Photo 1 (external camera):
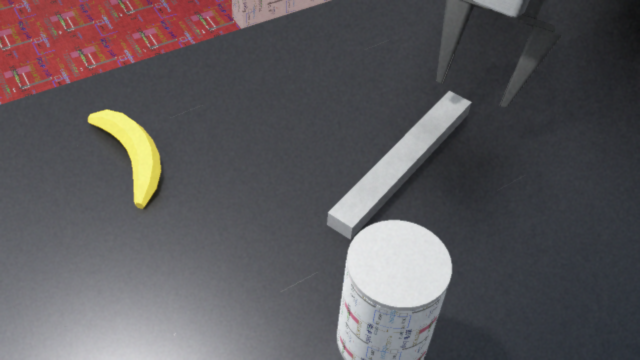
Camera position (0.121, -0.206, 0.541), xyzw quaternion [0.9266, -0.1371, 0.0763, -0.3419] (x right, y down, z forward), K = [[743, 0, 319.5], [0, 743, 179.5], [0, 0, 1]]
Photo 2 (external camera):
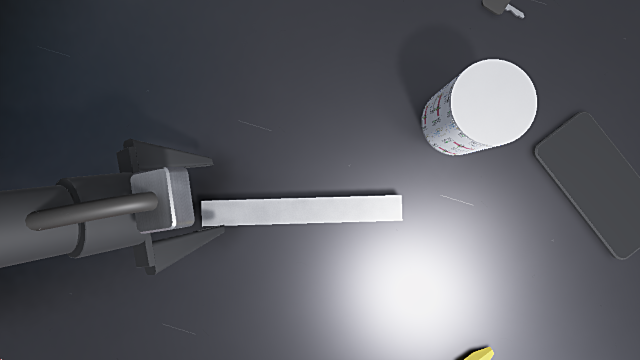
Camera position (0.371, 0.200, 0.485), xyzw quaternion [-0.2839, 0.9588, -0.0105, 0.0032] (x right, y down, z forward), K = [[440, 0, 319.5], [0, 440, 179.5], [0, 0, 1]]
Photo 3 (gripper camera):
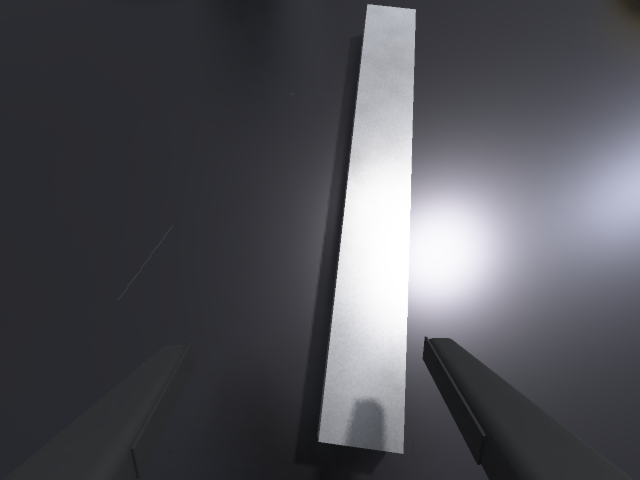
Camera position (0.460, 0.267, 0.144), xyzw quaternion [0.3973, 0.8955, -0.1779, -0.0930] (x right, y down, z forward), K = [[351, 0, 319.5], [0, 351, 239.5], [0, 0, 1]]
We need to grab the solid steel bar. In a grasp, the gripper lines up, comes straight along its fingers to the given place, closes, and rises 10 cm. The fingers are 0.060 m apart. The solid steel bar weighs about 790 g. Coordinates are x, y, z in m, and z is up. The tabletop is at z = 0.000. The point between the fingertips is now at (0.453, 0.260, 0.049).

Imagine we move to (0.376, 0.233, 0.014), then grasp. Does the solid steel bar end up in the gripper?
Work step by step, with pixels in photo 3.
Open fingertips: (315, 179) and (451, 177)
Their height above the table: 0.014 m
Way in: clear.
The fingers overlap it by 0.008 m from their tips.
Width at the pads: 0.027 m
Once gripped, the pads press on it about 10° from head-on.
Weight: about 790 g
Center of mass: (376, 178)
The pads can hold that.
Answer: Yes.

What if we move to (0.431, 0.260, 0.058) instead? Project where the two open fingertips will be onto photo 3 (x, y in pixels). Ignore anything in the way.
(249, 282) and (483, 277)

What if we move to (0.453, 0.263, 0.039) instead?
(210, 364) and (422, 358)

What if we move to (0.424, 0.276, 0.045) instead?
(315, 314) and (522, 309)

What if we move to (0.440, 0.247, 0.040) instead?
(206, 291) and (403, 286)

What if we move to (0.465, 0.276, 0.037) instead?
(211, 434) and (434, 426)
